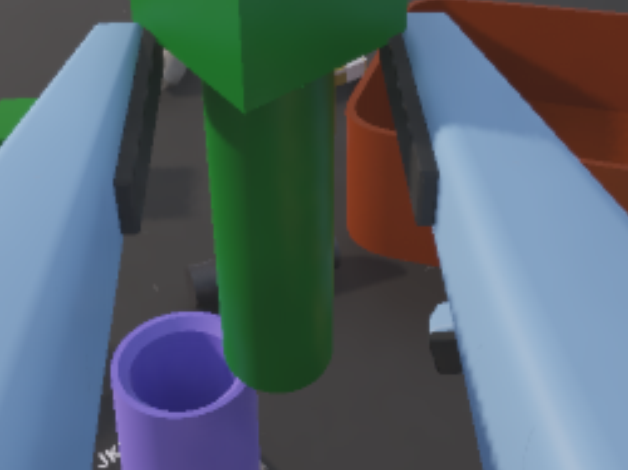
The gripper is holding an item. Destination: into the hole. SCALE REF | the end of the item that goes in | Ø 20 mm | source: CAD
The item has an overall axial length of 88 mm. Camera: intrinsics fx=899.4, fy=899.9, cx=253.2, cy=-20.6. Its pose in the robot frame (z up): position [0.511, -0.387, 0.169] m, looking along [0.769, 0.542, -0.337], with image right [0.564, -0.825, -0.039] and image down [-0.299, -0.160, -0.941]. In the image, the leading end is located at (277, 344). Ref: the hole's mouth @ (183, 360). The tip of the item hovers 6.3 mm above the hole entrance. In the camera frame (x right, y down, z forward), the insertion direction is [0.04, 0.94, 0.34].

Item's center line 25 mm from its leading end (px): (274, 244)
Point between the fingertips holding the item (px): (270, 36)
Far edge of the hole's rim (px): (183, 323)
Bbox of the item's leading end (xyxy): [223, 300, 332, 393]
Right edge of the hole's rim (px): (237, 356)
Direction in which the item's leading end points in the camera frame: [0.04, 0.87, 0.49]
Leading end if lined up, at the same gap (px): (180, 334)
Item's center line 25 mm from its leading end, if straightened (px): (273, 228)
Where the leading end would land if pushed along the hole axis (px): (279, 371)
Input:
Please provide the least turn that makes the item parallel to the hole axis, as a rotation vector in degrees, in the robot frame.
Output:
[-5, 8, 0]
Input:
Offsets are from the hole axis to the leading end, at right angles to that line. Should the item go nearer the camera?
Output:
No
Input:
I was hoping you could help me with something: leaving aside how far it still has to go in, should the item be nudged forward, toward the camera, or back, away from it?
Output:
back
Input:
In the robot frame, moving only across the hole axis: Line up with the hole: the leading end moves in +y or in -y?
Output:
+y
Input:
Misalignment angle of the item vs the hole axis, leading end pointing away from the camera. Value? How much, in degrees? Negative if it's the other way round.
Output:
10
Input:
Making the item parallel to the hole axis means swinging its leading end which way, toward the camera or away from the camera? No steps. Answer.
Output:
Toward
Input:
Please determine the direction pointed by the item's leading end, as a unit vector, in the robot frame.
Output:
[0.14, 0.10, -0.99]
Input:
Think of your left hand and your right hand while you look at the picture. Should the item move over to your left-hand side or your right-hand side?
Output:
It should move over to the left-hand side.
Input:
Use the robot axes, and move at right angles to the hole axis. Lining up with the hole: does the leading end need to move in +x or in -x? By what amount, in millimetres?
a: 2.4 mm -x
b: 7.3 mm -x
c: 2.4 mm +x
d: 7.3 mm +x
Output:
b
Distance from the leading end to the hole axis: 18.3 mm
